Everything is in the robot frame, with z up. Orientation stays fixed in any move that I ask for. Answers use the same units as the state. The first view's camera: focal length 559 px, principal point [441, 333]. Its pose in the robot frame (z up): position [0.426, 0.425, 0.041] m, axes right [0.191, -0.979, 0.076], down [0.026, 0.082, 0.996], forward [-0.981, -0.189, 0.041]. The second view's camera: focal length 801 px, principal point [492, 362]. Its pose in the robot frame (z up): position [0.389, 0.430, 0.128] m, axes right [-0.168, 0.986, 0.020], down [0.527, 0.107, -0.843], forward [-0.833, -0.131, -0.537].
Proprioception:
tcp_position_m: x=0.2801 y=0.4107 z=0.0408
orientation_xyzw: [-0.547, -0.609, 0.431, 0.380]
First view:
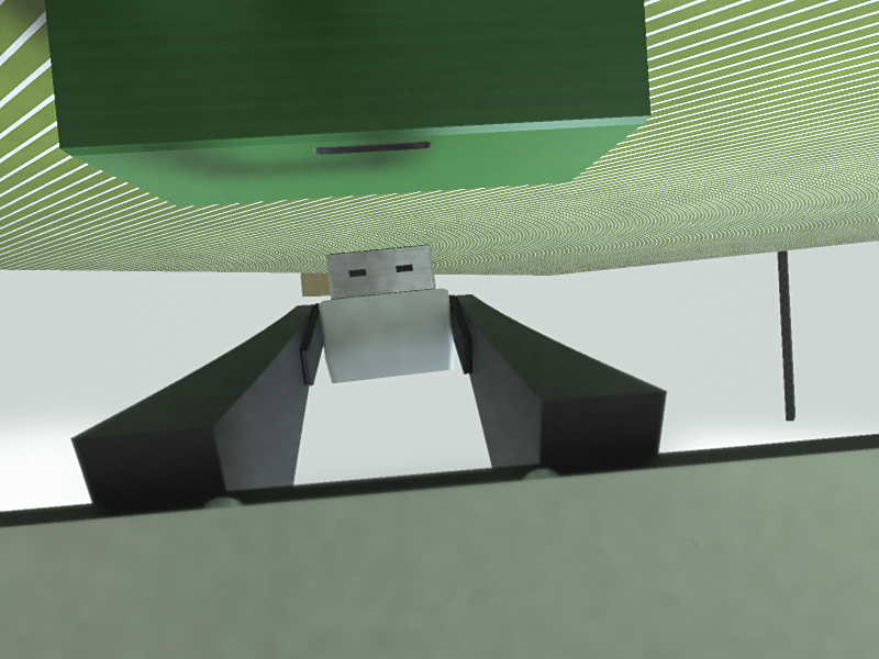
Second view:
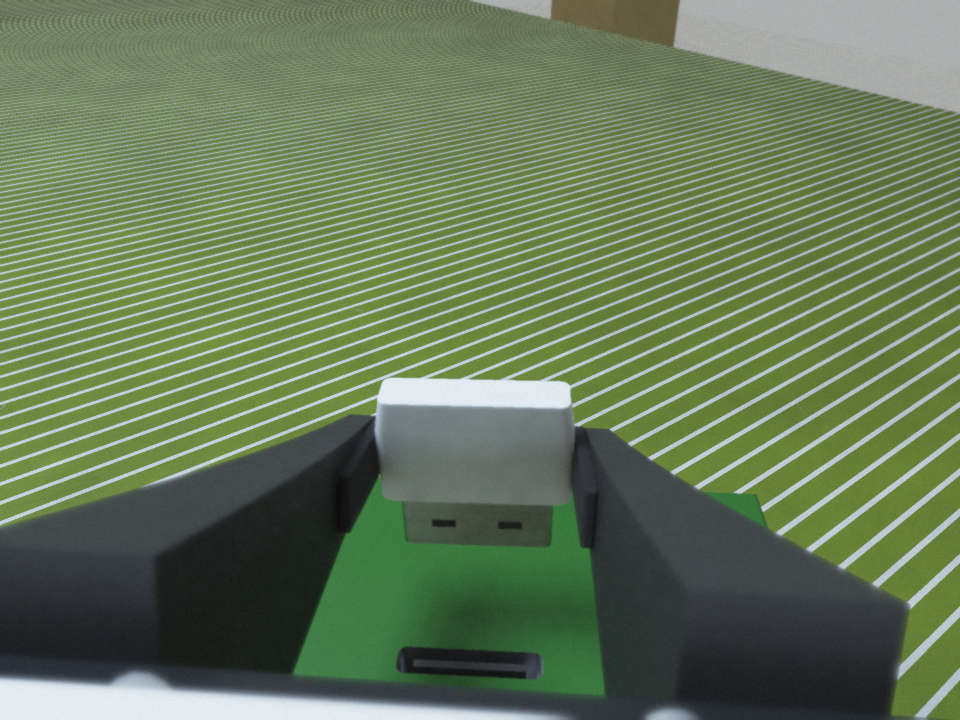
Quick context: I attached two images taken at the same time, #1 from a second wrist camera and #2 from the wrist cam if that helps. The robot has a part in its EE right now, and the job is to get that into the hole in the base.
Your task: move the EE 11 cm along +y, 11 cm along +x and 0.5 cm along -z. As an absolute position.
x=0.3901 y=0.5207 z=0.0358
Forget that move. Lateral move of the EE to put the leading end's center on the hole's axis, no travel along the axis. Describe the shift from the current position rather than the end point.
x=0.0099 y=0.0004 z=0.0000
